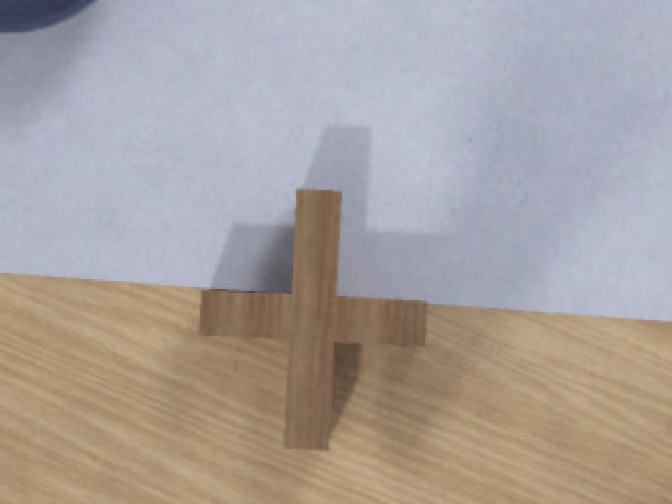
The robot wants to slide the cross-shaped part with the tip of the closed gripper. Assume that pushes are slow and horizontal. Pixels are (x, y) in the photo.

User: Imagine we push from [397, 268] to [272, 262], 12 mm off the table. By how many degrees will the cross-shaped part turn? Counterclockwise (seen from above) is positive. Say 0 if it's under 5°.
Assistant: 35
